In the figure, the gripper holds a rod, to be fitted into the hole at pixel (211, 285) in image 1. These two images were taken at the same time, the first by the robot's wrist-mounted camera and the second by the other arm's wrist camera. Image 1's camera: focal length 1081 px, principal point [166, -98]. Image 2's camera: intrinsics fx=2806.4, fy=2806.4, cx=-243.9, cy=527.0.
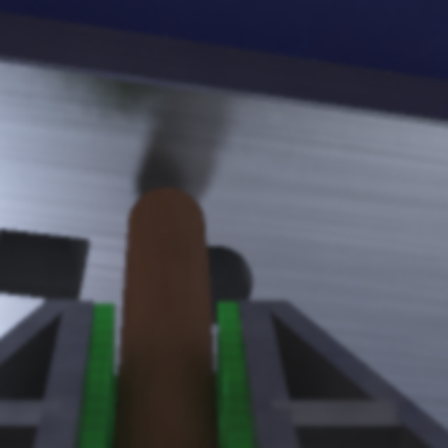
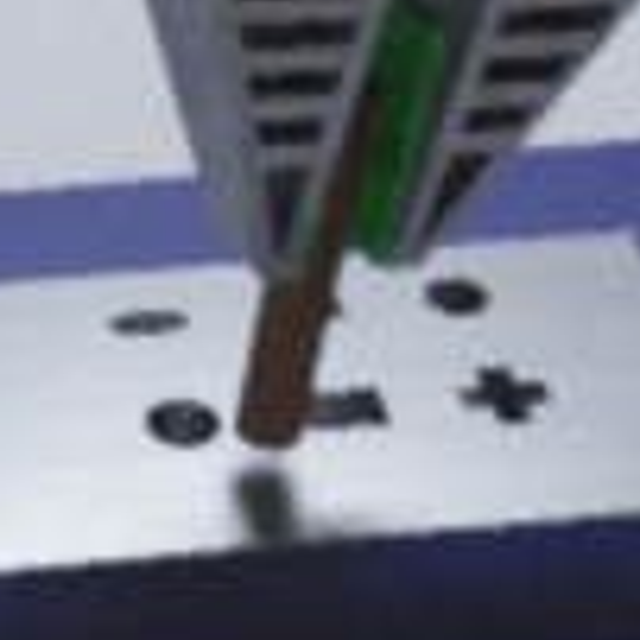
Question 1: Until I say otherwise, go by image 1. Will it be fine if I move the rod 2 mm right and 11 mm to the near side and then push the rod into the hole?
No. That move goes the wrong way. Tilt the rod's rear end 10.0° right and 2.7° to the near side, pivoting on its tip. Shift the rod 2 mm right and 11 mm to the far side. Then slide it straight in.

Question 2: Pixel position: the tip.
[166, 223]

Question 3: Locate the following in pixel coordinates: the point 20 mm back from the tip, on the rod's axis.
[166, 348]

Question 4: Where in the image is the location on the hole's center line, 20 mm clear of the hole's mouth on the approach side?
[254, 393]

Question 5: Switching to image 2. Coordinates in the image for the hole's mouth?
[182, 423]

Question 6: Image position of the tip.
[267, 432]

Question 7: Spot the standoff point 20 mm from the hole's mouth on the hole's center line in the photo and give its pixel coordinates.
[196, 283]

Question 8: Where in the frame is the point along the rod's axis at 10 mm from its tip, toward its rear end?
[284, 355]

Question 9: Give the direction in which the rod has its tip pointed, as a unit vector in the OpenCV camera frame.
[-0.09, 0.83, 0.56]

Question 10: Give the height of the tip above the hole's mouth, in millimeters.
5

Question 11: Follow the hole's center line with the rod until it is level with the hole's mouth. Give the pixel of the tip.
[263, 464]

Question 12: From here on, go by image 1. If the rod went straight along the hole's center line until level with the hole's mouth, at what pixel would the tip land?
[159, 204]

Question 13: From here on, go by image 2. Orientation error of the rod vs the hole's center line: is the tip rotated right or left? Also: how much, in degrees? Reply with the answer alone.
4.8° left

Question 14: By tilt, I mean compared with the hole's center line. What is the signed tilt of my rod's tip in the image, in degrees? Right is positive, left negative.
-4.8°

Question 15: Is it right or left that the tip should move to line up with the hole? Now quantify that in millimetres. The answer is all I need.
9 mm left
